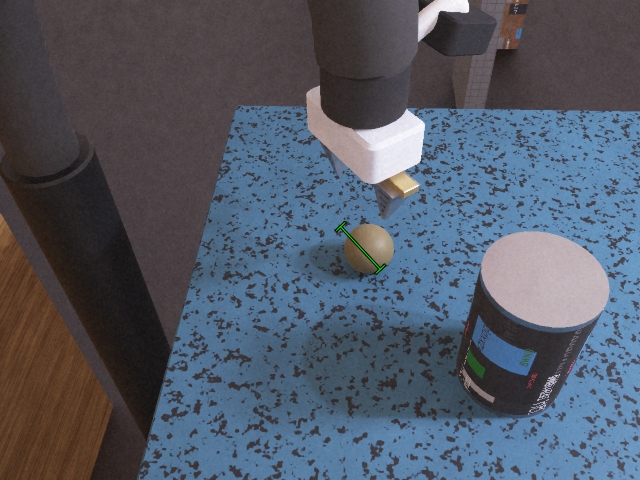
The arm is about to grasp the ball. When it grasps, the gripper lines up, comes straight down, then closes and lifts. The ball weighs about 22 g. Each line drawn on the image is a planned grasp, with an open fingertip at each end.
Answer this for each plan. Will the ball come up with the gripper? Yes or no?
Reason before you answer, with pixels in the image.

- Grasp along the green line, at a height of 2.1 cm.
Open fingertips: [340, 226] and [380, 269]
Way in: clear.
The fingers overlap it by 1.9 cm from their tips.
Width at the pads: 3.9 cm
Once gripped, the pads press on it about 10° from head-on.
Weight: about 22 g
Center of mass: [368, 248], 0.6 cm horizontally from the middle of where it's gripped
The pads can hold that.
Answer: Yes
